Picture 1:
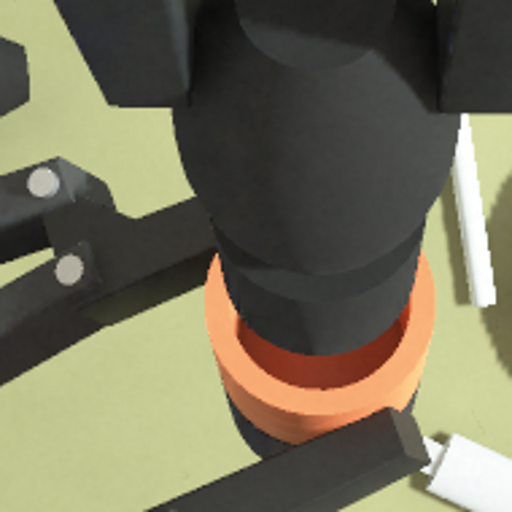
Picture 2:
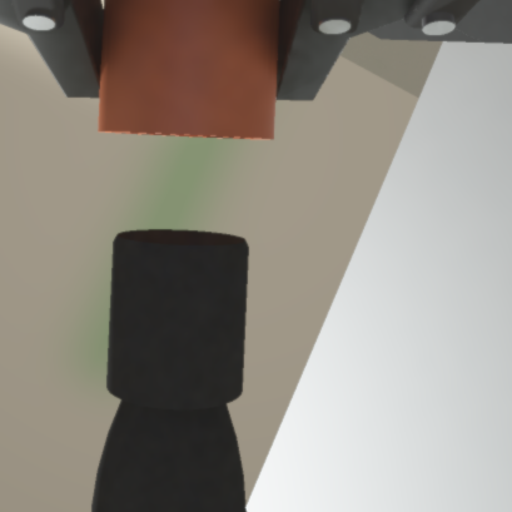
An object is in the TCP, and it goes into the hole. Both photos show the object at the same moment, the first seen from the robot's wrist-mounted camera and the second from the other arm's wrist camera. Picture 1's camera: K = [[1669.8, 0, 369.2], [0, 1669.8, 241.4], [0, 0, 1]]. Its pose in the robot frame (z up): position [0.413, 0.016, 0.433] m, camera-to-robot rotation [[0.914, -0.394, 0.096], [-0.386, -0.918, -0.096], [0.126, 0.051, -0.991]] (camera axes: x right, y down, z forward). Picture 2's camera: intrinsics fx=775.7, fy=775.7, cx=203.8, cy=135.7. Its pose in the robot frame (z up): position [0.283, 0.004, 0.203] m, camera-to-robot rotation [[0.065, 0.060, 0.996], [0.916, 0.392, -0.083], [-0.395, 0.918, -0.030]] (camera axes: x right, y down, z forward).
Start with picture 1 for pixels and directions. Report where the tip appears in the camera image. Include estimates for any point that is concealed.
[319, 263]

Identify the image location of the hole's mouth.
[320, 301]

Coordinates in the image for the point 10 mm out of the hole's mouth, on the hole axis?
[320, 281]

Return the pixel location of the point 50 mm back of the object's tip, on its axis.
[317, 125]

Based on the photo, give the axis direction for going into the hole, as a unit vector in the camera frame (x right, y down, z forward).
[-0.02, 0.29, 0.96]

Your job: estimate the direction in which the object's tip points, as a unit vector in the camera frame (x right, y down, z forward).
[-0.02, 0.29, 0.96]

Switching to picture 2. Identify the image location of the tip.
[181, 236]

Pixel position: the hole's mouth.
[186, 135]

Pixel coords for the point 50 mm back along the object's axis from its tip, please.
[169, 507]

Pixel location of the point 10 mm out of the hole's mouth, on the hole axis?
[183, 189]

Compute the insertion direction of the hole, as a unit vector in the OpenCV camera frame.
[0.05, -1.00, 0.01]

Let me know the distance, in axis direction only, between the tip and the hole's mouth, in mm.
18.8 mm

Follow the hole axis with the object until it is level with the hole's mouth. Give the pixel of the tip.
[186, 135]

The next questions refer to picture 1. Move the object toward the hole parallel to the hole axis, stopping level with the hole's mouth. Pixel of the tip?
[320, 301]

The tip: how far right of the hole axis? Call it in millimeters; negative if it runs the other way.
0.0

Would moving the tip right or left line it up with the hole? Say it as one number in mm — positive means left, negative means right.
0.0
